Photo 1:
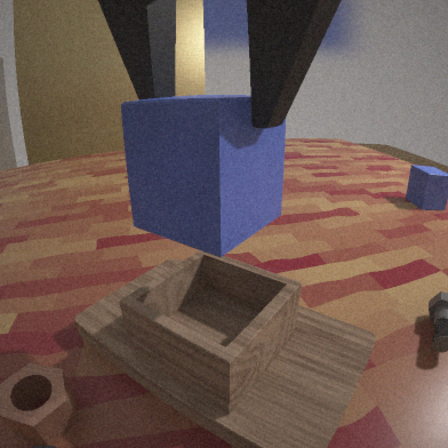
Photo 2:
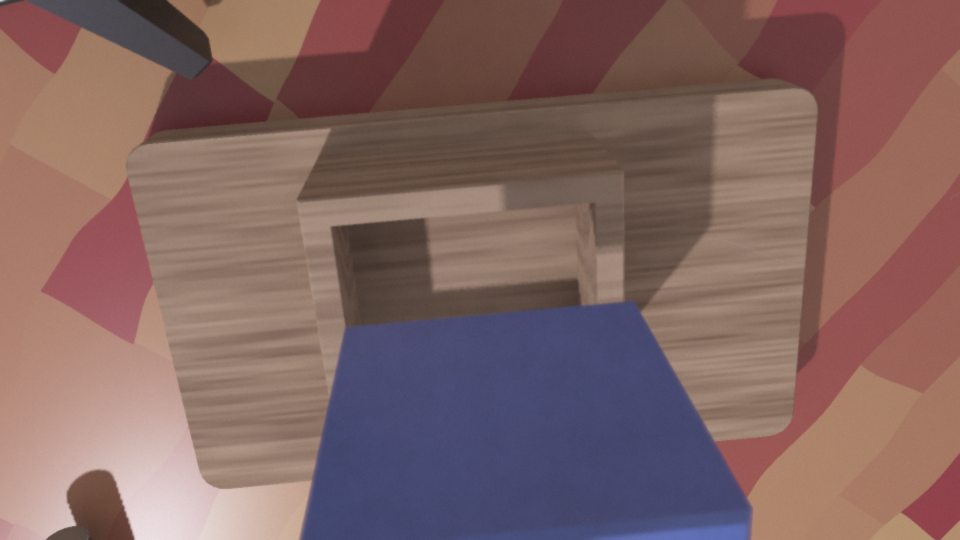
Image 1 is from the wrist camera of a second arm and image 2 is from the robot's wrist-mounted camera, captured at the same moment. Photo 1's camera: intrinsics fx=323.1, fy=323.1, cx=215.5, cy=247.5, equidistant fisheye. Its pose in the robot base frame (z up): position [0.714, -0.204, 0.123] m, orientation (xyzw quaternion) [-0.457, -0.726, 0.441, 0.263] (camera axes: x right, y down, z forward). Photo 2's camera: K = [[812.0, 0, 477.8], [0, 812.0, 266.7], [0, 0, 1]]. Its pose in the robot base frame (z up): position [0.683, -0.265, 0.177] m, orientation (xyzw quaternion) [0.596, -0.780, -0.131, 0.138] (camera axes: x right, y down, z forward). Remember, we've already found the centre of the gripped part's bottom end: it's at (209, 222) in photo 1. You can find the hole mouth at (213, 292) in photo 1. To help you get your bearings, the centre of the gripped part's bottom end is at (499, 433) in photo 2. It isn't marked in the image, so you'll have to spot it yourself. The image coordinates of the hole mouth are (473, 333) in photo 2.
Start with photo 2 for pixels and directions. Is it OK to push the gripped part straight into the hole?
Yes. It's lined up and straight, so push it straight in.

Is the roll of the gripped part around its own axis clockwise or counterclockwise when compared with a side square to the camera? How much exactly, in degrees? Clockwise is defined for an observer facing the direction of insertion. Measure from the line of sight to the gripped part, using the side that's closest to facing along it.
clockwise, 3°
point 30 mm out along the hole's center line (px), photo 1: (210, 226)
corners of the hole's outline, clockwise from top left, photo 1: (135, 299), (204, 254), (286, 283), (226, 347)
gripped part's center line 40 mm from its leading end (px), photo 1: (206, 114)
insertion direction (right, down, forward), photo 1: [0.02, 0.88, 0.47]
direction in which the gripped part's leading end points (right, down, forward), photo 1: [0.02, 0.88, 0.47]
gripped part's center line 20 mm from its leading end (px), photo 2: (511, 523)
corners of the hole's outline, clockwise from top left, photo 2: (330, 226), (595, 202), (600, 428), (364, 451)
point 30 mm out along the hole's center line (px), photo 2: (484, 423)
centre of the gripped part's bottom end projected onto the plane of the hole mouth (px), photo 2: (485, 340)
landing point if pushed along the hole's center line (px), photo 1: (211, 288)
